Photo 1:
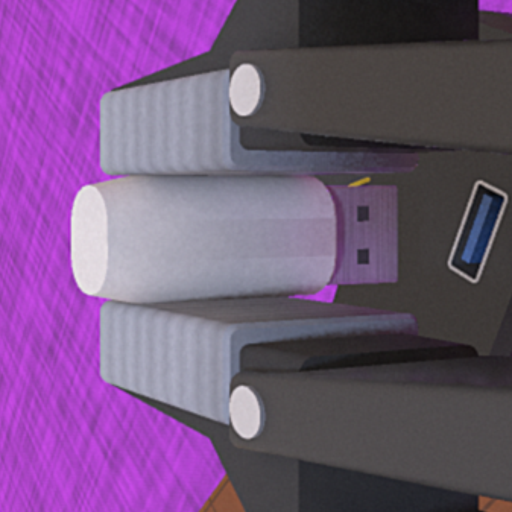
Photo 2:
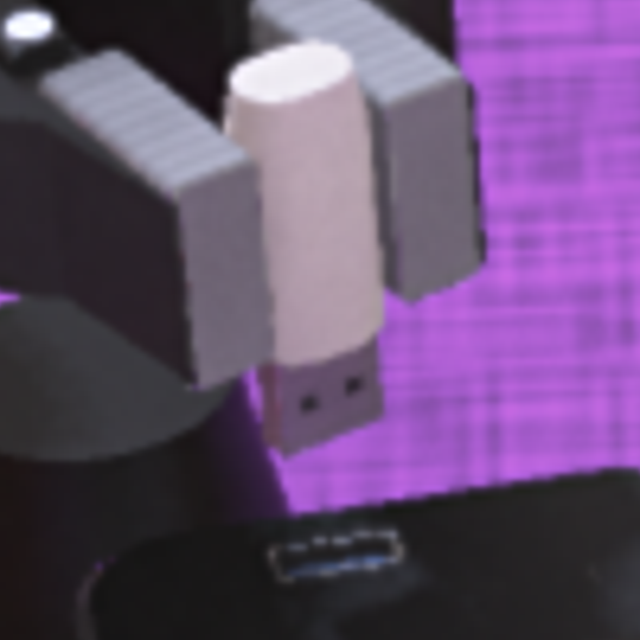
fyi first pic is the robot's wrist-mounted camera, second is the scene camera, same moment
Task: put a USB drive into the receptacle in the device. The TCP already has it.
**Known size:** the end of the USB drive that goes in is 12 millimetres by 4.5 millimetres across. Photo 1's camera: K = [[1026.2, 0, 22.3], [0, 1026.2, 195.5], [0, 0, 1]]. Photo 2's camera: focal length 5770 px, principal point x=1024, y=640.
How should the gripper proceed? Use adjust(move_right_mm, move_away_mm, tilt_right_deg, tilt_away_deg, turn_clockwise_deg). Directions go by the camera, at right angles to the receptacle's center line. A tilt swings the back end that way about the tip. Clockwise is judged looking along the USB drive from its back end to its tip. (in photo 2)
adjust(0.0, 0.0, 0, 0, 24)
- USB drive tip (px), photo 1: x=385, y=233
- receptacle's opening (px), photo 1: x=477, y=231
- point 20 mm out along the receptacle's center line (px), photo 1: x=359, y=234
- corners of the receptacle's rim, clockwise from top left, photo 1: x=478, y=182, x=506, y=196, x=475, y=280, x=450, y=264
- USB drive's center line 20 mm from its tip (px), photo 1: x=256, y=236
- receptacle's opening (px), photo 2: x=335, y=555
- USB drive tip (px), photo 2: x=324, y=430
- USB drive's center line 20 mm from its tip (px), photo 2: x=309, y=265
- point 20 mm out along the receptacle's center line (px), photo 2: x=321, y=395
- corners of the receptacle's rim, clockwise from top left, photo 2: x=273, y=551, x=390, y=533, x=398, y=559, x=280, y=577
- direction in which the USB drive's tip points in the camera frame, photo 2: [0.00, 0.79, 0.61]
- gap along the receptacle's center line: 15.8 mm
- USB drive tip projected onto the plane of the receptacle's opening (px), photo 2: x=336, y=555
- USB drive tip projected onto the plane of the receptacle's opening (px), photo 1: x=477, y=231
